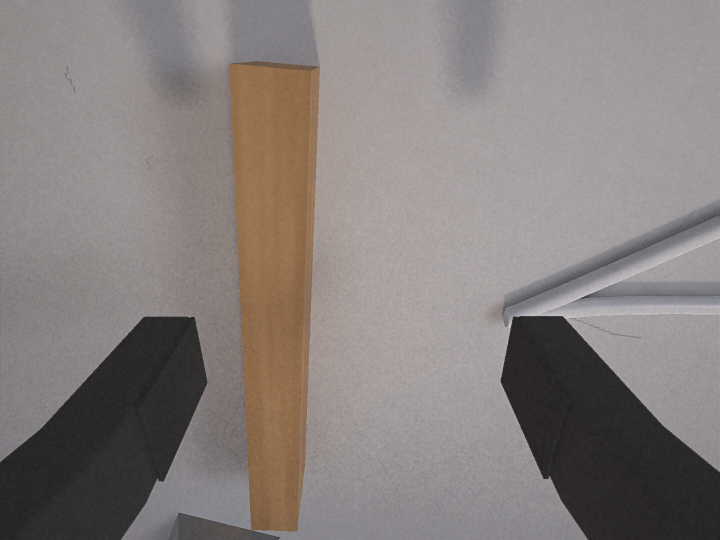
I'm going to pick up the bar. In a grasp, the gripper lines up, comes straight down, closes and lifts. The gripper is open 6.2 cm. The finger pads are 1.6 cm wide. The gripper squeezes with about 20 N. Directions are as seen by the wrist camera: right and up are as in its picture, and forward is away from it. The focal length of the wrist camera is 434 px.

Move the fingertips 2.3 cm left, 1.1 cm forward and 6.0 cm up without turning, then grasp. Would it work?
Yes
